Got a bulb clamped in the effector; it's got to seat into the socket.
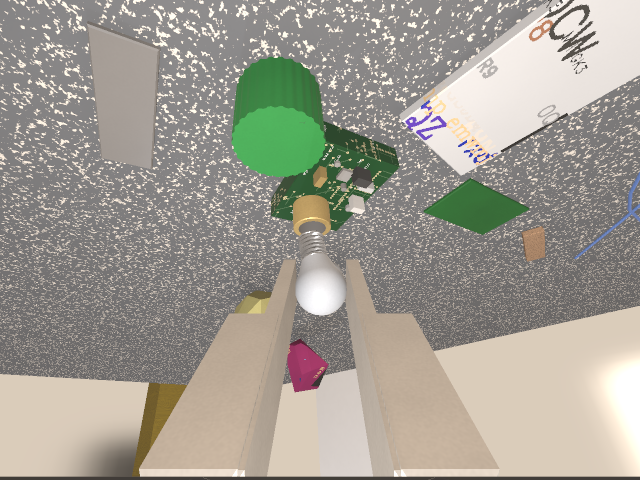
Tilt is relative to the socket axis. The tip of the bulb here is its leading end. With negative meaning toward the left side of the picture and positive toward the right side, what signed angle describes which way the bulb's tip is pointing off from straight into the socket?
-7°
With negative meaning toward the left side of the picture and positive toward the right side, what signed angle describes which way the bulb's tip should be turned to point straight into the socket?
+7°
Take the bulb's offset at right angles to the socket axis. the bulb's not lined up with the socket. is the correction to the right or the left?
to the right
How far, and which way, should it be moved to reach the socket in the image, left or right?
1.4 mm right
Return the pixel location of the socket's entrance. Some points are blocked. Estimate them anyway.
[312, 228]
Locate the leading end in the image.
[310, 237]
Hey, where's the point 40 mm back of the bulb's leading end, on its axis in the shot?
[325, 308]
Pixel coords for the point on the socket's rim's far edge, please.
[312, 235]
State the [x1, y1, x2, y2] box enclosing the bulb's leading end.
[297, 230, 322, 243]
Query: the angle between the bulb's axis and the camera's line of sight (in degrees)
59 degrees
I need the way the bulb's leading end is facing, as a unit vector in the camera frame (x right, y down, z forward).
[-0.19, -0.85, 0.50]
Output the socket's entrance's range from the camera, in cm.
18.0 cm
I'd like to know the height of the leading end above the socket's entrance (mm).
4.7 mm
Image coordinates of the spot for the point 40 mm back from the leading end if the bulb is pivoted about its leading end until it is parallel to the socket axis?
[314, 309]
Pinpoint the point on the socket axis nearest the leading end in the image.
[312, 236]
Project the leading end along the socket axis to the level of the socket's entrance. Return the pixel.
[309, 229]
